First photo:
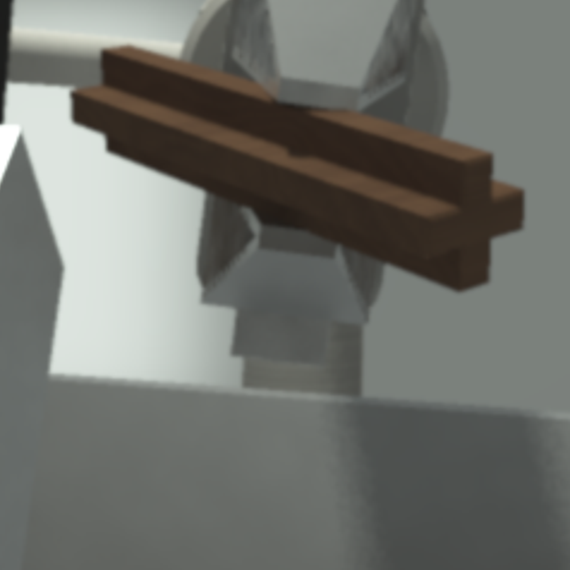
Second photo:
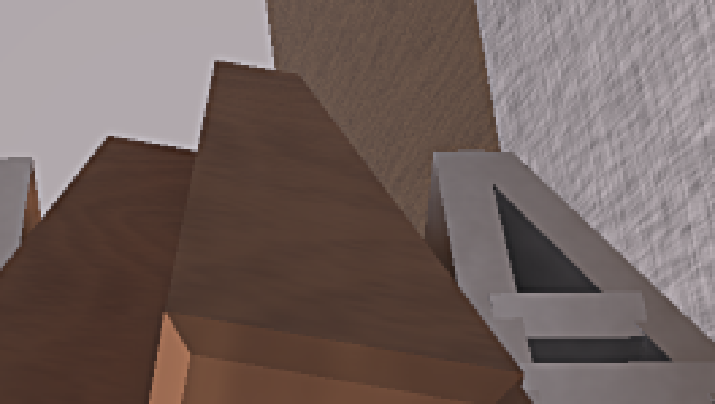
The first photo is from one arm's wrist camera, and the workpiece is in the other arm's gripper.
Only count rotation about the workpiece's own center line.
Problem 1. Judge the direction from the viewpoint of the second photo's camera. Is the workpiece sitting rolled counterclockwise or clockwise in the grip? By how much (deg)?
Clockwise, 11°
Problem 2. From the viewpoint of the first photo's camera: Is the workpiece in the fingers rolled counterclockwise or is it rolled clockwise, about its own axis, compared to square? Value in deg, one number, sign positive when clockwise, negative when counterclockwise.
-11
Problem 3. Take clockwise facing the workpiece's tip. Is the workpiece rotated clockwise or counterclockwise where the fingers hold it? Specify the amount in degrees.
Counterclockwise, 11°
